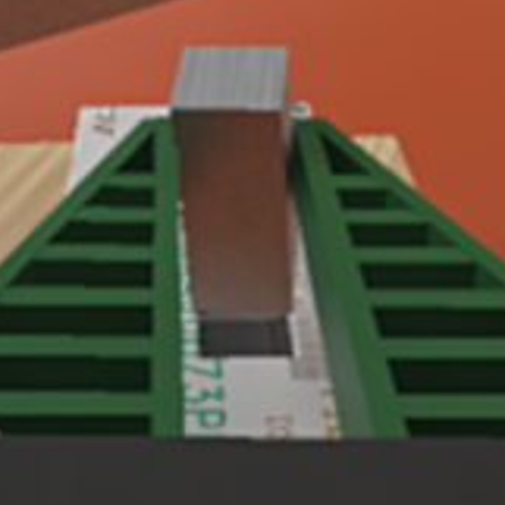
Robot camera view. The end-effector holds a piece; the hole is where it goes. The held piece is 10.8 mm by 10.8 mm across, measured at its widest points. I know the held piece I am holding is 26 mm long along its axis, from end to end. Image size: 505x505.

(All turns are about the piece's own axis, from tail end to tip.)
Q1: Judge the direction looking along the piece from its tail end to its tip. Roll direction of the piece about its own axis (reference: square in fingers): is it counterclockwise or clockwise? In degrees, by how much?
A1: Clockwise, 8.6 degrees
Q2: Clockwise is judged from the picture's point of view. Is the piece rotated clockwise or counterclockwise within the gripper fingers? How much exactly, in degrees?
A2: Clockwise, 8.6 degrees
